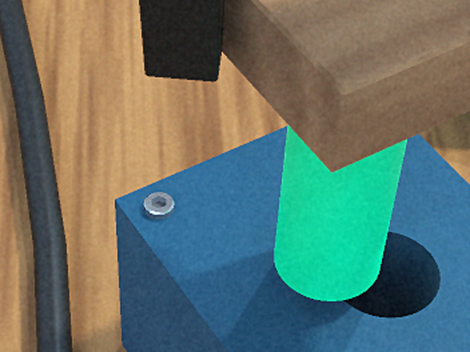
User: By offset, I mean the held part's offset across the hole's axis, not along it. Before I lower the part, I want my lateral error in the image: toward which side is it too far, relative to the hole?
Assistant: The left.

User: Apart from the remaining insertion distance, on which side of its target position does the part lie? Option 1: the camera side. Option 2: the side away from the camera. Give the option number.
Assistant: 1

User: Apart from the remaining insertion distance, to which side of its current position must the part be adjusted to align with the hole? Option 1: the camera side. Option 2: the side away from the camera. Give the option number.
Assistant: 2

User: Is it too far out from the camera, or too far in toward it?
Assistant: Too far in toward the camera, 3.2 mm.
